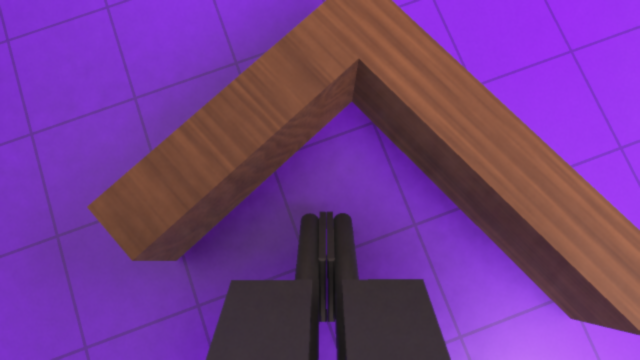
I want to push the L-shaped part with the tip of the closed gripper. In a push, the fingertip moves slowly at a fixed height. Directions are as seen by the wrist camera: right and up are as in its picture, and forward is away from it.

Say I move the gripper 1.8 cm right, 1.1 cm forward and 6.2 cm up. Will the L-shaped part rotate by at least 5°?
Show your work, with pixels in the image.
The push goes from (326, 239) to (389, 21).
In the image, it goes mostly up.
The center of mass is at (376, 150). Projected to the push's height, it's at (375, 154).
The push's line passes left of the center of mass.
Pushing up, left of the center of mass, turns it clockwise.
Answer: Yes.
